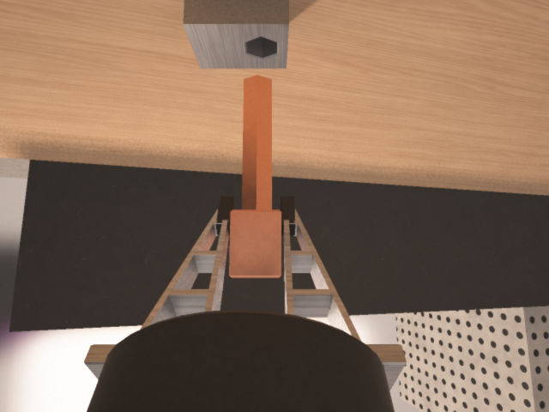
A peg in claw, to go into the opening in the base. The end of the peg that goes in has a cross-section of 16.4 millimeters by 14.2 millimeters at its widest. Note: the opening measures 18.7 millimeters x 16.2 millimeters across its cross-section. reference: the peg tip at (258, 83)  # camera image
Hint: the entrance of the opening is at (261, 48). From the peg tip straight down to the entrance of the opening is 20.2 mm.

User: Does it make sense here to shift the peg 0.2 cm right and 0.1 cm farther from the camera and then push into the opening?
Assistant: Yes. It's already straight, so go ahead.
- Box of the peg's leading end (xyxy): [243, 75, 271, 90]
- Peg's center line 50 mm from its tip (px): (257, 177)
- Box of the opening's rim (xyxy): [245, 38, 276, 58]
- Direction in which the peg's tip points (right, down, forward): [0.00, -0.99, 0.16]
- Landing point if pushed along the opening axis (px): (258, 47)
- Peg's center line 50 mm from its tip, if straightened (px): (257, 177)
